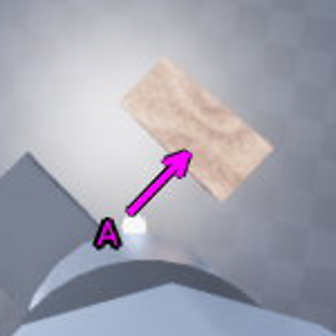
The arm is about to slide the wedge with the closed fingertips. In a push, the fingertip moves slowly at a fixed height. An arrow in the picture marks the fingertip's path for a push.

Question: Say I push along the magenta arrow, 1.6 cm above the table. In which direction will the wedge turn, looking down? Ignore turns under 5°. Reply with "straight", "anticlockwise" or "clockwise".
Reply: straight
